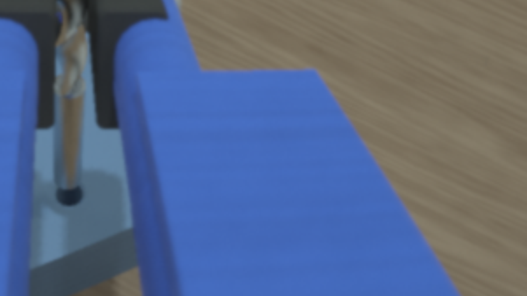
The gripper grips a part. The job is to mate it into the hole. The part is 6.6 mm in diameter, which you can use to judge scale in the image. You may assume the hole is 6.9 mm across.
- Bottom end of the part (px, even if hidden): x=67, y=178
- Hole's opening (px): x=69, y=192
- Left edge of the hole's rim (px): x=55, y=193
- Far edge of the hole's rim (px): x=68, y=181
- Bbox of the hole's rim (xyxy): [55, 181, 83, 204]
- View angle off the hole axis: 30°
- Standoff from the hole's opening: 13.3 mm
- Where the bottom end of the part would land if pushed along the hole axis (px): x=69, y=206

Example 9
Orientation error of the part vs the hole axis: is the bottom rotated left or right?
Left

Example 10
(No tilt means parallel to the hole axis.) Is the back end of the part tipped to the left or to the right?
right

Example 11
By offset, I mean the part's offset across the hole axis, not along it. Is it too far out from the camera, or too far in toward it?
Too far in toward the camera, 3.7 mm.

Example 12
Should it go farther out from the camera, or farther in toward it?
Farther out from the camera, 3.7 mm.
